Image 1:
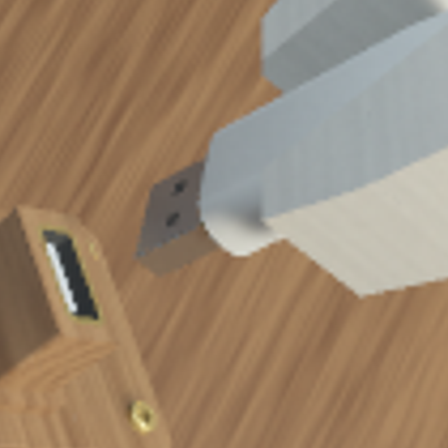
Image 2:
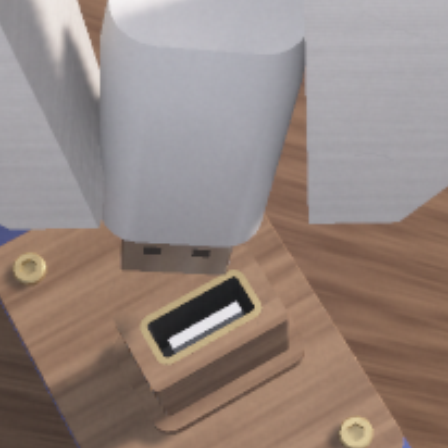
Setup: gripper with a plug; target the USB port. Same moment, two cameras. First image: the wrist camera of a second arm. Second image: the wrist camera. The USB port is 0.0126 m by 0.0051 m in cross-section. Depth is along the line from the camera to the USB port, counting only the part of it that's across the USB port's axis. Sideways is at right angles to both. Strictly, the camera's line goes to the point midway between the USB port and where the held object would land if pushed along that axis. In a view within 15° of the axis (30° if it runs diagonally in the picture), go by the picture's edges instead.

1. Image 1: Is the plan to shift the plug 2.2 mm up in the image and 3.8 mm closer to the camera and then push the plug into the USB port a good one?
No. Swing the plug's rear end 9° up in the image and 6° farther from the camera, pivoting on its tip. Twist it 30° counterclockwise, as seen from its rear end. Then make that move, and slide it straight in.
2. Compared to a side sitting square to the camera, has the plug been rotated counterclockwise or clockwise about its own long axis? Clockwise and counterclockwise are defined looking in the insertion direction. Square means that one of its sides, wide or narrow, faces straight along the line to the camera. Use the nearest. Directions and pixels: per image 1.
Counterclockwise
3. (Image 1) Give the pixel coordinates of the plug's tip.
(154, 231)
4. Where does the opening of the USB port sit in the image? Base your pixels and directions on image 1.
(70, 274)
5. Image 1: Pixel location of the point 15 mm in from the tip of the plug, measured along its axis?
(248, 183)
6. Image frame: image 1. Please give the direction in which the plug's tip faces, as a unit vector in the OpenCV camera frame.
[-0.64, 0.33, 0.70]
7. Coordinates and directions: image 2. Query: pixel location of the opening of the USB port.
(200, 316)
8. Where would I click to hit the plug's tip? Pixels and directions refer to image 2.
(173, 255)
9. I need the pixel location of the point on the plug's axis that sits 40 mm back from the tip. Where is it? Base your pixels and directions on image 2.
(204, 47)
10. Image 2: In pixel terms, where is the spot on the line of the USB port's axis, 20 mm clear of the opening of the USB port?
(184, 258)
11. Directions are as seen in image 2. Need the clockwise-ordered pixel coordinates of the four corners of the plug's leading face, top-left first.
(121, 235), (226, 241), (226, 276), (119, 271)
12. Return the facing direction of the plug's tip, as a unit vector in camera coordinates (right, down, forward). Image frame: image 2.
[-0.15, 0.38, 0.91]
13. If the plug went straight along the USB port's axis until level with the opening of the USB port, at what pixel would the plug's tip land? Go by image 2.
(183, 287)
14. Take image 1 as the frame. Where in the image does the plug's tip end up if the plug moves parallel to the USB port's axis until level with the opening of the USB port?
(94, 277)
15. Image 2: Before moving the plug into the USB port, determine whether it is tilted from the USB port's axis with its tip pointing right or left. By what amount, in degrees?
Left, 10°
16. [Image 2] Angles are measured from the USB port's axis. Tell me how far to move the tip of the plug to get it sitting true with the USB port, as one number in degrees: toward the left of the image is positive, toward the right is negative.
-10°
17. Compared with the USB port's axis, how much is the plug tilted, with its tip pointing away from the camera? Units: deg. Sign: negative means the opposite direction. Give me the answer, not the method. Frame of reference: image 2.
-2
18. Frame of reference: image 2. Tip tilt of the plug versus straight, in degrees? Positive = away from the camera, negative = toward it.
-2°
